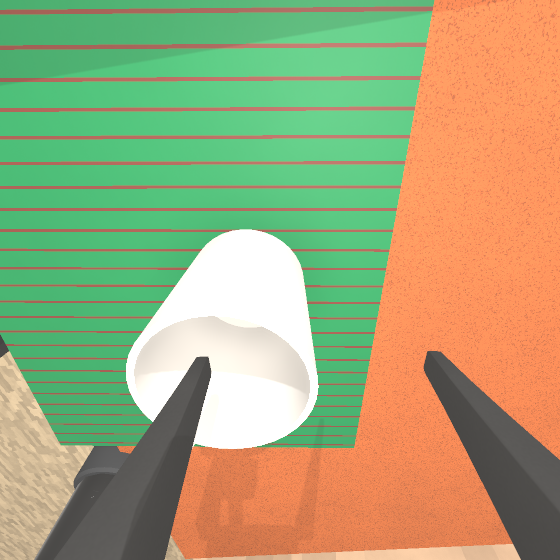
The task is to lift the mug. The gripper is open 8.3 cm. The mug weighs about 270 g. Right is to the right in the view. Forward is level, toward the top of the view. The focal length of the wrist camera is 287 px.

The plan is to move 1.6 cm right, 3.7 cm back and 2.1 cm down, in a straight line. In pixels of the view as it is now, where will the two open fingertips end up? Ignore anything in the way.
(257, 391) and (421, 387)

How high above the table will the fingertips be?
9.2 cm

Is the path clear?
Yes.

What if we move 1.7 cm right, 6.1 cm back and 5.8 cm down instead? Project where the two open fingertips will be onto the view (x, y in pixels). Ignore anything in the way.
(265, 372) and (391, 369)

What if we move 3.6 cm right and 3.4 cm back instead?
(299, 423) and (490, 420)

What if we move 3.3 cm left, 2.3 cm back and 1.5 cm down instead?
(153, 379) and (328, 375)

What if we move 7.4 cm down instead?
(237, 280) and (372, 275)

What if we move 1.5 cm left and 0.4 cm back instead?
(174, 372) and (384, 367)

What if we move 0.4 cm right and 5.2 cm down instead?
(238, 297) and (389, 292)

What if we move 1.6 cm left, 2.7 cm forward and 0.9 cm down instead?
(165, 292) and (387, 285)

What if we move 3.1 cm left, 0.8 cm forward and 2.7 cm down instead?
(153, 309) and (333, 304)
